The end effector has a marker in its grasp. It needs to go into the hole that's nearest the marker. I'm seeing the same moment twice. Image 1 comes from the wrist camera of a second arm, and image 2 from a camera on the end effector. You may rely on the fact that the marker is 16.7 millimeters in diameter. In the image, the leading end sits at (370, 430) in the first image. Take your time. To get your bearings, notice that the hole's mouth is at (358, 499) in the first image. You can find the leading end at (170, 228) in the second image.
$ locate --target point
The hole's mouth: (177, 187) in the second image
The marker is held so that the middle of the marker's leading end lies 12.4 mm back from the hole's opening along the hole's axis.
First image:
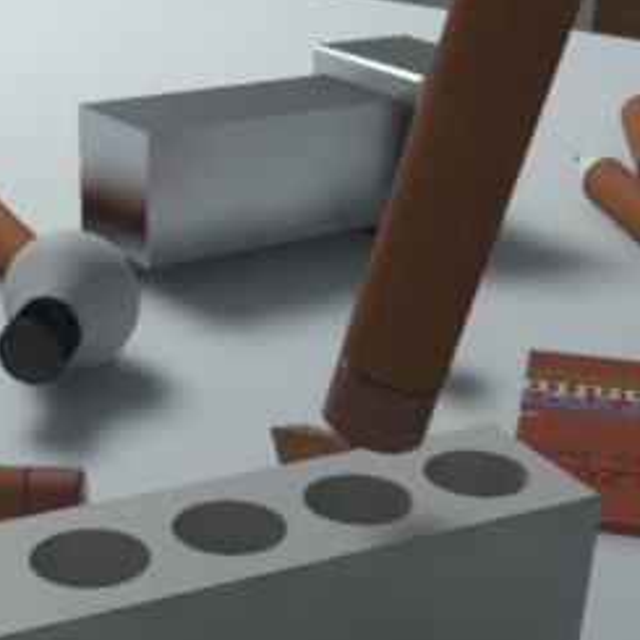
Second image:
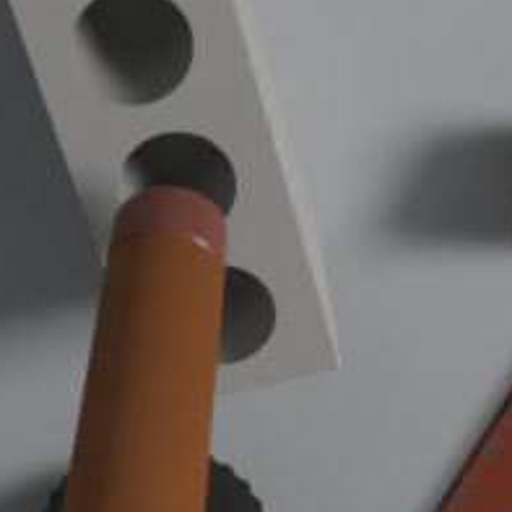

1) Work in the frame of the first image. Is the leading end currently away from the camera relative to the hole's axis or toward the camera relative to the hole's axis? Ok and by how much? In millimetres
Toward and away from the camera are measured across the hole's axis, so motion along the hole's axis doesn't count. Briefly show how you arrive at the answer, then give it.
The first image: leading end at (370, 430), hole at (358, 499)
The second image: leading end at (170, 228), hole at (177, 187)
Let g be the gap along the axis, d the offset away from the first image's camera, and s the offset to the right in the first image
s ≈ 1.2 mm
In the first image it looks 10.8 mm out along the axis: 0.89 g + 0.46 d = 10.8
In the second image it looks -0.9 mm across the axis (right is positive): 0.96 d - 0.26 s = -0.9
Solving: g = 12.5 mm, d = -0.6 mm
=> toward, 0.6 mm

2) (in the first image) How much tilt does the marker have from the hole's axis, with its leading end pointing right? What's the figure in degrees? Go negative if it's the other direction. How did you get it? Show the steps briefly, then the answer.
Leading end at (370, 430)
50 mm back along its center line: (476, 119)
If it were straight, that would be at (394, 103)
The difference has a component of 82.3 px right
At about 7.15 px/mm, that's 82.3 / 7.15 = 11.5 mm
Its tail end leans asin(11.5 / 50) = 13° that way, so its leading end points left
=> -13
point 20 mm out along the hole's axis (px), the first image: (366, 383)
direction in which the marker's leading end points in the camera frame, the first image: [-0.27, 0.82, 0.51]
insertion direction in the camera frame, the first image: [-0.04, 0.86, 0.50]
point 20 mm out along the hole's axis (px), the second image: (176, 245)
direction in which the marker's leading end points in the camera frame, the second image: [0.13, -0.64, 0.76]
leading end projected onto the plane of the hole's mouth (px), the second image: (171, 192)
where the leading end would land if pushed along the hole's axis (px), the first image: (365, 501)
